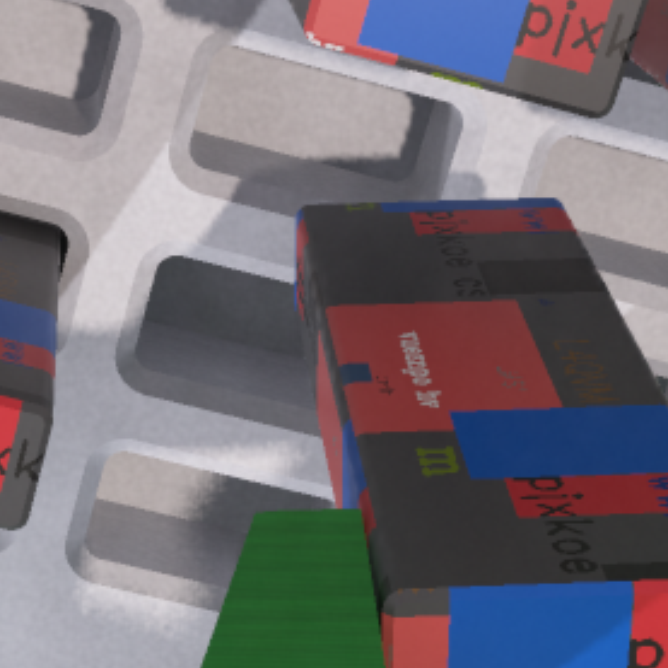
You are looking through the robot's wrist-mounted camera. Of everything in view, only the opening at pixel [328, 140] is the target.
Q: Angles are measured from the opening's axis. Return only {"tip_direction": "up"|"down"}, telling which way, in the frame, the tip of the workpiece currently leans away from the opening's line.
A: {"tip_direction": "up"}
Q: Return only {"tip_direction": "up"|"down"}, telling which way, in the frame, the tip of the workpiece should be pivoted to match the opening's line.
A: {"tip_direction": "down"}
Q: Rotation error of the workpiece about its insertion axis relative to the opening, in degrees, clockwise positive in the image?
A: -16
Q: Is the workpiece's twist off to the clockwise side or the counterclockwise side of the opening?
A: counterclockwise
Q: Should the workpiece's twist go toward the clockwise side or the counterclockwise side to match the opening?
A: clockwise
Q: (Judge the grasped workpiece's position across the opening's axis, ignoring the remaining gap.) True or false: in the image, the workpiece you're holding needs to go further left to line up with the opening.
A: True
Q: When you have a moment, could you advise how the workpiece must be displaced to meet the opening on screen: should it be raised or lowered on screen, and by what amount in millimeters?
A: Raised, 6 mm
